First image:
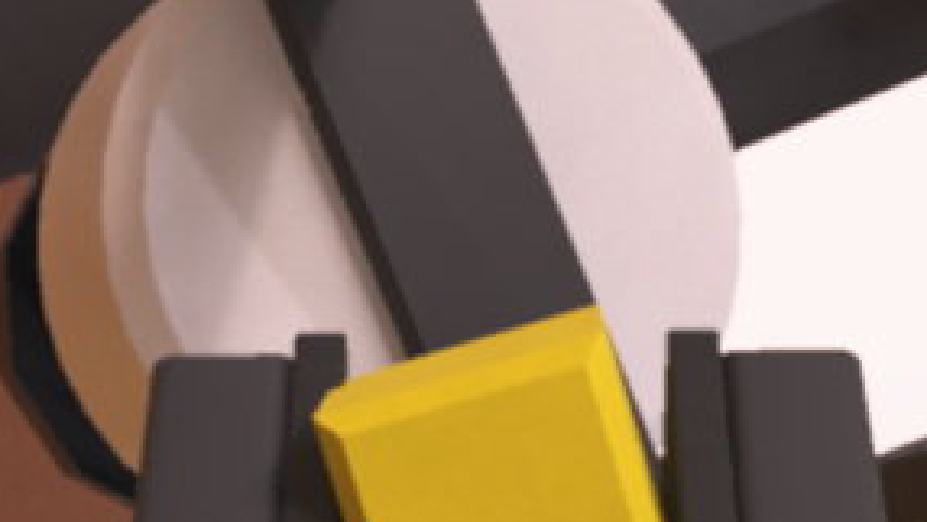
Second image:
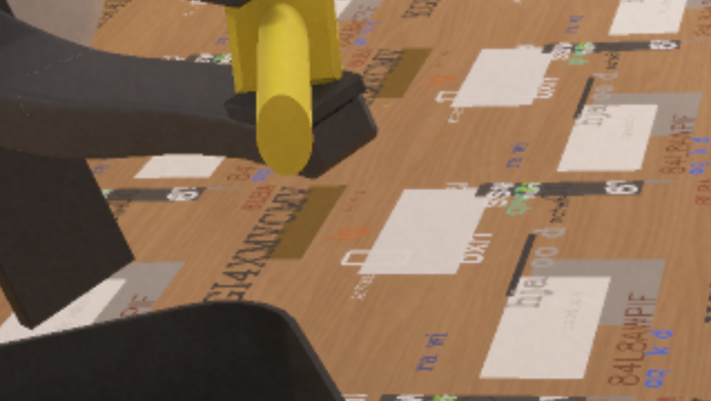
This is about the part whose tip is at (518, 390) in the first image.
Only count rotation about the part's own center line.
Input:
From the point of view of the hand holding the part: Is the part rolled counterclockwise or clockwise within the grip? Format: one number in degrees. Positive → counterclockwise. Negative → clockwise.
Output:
16
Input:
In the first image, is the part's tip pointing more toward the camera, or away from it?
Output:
away
